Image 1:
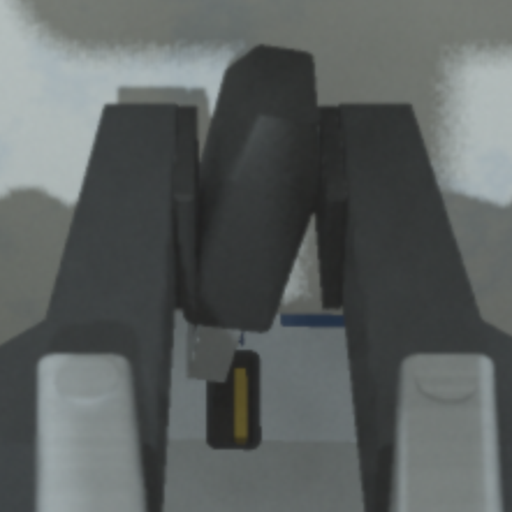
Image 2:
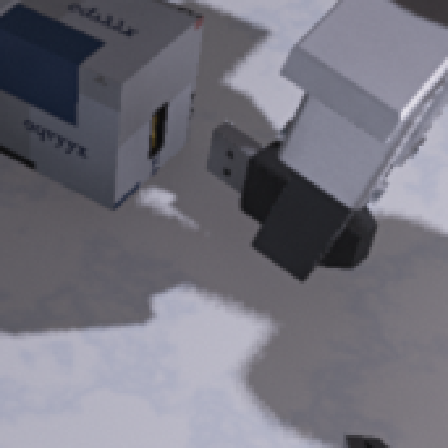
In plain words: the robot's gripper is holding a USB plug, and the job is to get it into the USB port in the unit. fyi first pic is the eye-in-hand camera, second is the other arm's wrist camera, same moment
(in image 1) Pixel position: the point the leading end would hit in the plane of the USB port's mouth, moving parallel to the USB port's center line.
(204, 398)
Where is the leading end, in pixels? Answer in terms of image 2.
(215, 145)
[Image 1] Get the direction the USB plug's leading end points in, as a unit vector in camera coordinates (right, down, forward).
[-0.20, 0.71, 0.68]
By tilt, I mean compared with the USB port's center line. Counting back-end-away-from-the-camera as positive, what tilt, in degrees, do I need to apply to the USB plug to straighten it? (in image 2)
5 degrees
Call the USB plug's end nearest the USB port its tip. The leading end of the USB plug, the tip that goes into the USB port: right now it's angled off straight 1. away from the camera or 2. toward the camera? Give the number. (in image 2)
1
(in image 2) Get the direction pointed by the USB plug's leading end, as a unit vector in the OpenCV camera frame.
[-0.66, -0.55, 0.51]
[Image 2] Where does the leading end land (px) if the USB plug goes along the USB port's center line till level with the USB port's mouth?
(167, 122)
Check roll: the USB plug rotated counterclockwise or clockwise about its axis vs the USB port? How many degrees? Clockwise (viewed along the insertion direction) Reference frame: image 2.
0°
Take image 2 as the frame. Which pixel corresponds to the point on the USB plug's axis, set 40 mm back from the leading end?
(361, 246)
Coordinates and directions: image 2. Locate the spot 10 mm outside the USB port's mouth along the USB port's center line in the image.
(196, 149)
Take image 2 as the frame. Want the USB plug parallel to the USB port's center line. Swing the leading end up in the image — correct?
no
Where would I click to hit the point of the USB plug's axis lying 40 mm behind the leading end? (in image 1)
(284, 86)
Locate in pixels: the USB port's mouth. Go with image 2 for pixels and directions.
(158, 130)
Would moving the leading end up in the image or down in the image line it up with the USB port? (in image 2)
down
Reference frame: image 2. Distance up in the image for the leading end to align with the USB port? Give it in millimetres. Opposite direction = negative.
-2.6
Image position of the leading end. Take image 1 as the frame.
(205, 338)
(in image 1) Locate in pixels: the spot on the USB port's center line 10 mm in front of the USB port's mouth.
(236, 351)
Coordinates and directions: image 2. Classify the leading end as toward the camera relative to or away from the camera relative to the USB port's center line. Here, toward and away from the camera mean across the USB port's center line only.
away
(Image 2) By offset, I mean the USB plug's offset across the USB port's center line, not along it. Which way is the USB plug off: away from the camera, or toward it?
away
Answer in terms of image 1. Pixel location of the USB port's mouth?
(233, 398)
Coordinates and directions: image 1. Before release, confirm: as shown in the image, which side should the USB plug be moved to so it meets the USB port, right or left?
Right
